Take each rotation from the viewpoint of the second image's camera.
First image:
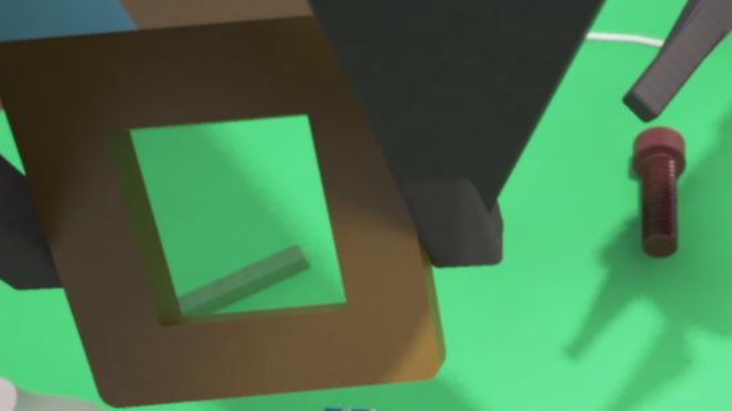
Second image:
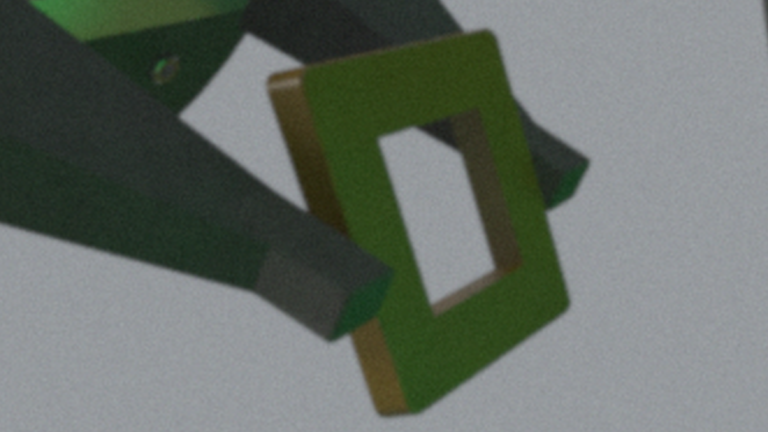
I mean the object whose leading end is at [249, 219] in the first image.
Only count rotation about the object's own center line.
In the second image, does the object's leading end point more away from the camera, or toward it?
toward
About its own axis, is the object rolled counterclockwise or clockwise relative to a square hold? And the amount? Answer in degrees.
clockwise, 2°
